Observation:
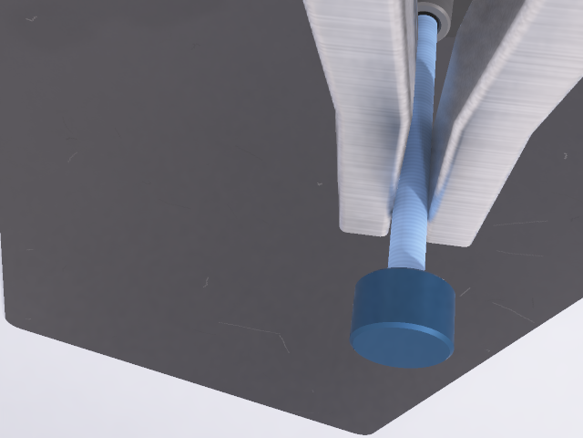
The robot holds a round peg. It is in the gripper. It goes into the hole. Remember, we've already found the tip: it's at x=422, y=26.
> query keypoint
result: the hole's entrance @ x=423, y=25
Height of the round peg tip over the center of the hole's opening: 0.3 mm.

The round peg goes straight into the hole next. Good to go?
No. Swing the round peg's back end 3 degrees left, pivoting on its tip. Then push it straight in.
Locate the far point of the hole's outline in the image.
x=421, y=37
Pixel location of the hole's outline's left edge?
x=407, y=23
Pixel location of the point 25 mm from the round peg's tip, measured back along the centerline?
x=415, y=136
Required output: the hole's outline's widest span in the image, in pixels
32
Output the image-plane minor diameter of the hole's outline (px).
25
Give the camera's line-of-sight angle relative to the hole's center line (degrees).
40
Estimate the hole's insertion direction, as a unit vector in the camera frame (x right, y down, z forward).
[0.20, -0.81, 0.56]
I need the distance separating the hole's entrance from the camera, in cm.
13.4 cm
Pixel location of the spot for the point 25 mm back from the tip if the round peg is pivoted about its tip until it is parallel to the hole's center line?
x=406, y=133
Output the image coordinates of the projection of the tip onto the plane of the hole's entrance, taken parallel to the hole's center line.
x=422, y=25
